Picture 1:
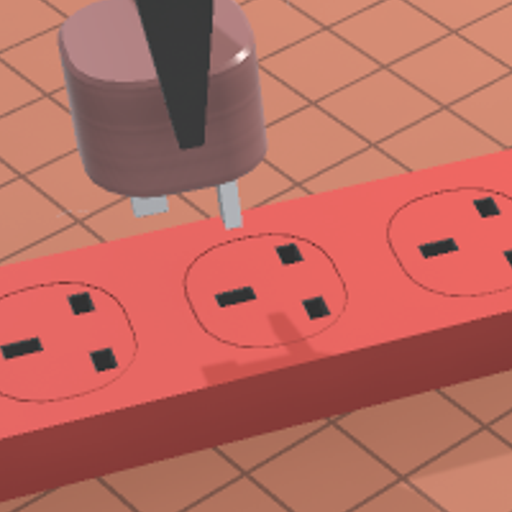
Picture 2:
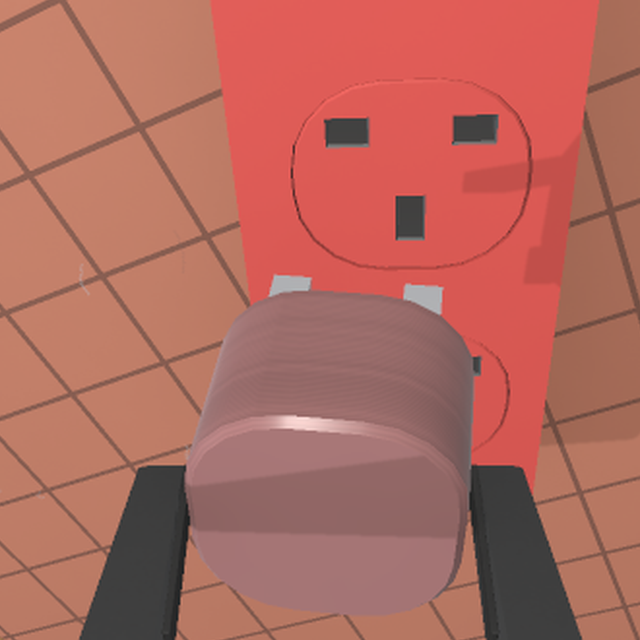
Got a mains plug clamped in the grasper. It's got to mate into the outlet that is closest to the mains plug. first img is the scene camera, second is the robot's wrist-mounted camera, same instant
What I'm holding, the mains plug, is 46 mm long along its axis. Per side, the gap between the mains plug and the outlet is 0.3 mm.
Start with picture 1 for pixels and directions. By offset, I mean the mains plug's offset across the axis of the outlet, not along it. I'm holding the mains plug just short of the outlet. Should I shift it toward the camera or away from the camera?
I should shift it toward the camera.
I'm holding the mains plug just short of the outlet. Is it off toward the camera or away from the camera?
It's off away from the camera.
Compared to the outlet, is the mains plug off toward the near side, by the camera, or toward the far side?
Toward the far side, 6.0 mm.
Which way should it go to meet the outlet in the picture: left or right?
Right
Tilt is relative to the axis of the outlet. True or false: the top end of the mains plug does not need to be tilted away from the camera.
True
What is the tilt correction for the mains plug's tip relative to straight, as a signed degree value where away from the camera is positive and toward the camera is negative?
+4.1°
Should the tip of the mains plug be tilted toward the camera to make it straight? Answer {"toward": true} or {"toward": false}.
{"toward": false}
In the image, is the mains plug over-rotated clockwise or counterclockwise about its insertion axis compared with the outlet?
clockwise
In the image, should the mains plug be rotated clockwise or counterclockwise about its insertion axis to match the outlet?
counterclockwise
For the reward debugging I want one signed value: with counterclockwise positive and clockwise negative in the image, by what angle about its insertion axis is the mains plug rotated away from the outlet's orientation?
-3.0°
